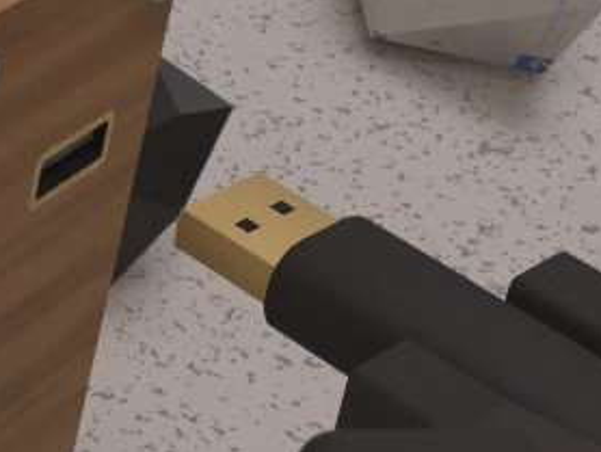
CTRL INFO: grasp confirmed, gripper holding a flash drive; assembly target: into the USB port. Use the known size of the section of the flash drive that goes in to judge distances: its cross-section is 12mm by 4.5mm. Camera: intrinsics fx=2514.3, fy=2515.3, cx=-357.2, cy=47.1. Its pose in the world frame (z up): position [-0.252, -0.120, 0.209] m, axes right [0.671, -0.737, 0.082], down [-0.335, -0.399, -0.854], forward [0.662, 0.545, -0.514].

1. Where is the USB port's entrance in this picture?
(71, 159)
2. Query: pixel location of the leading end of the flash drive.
(215, 207)
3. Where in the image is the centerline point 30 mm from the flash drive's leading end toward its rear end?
(469, 366)
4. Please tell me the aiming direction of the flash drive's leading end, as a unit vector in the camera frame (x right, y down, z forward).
[-0.62, -0.44, 0.65]
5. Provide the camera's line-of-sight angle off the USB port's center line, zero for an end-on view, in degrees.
67 deg
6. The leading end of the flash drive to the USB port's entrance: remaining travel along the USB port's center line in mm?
16.6 mm
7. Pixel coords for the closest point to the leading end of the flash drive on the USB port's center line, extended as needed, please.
(211, 230)
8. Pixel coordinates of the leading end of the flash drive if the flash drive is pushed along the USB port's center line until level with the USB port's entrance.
(75, 136)
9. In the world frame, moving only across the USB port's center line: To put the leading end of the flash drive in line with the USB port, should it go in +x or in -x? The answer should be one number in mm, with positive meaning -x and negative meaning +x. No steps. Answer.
-0.3
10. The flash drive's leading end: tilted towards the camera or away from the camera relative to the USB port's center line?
Away
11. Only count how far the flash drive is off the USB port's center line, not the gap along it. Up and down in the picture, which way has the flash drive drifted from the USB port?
Up
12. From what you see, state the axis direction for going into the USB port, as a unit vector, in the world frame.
[0.00, 1.00, 0.00]
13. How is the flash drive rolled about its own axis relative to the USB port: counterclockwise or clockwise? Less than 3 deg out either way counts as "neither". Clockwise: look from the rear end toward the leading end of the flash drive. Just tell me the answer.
neither
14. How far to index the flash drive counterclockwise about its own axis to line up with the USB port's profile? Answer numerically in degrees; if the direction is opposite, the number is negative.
-1
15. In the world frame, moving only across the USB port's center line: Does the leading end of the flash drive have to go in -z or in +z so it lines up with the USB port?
-z
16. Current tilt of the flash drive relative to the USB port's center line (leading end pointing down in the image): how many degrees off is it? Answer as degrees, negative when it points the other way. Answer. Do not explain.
-5
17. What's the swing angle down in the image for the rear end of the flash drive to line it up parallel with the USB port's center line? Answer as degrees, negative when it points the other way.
-5
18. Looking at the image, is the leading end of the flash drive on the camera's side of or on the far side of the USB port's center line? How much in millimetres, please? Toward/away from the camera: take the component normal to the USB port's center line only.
Camera's side, 1.9 mm
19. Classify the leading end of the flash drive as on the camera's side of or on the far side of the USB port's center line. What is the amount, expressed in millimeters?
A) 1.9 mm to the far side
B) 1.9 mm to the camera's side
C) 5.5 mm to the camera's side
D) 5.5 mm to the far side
B
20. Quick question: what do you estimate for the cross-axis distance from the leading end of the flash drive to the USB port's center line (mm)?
3.0 mm
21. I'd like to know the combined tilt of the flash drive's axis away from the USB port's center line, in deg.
9 deg
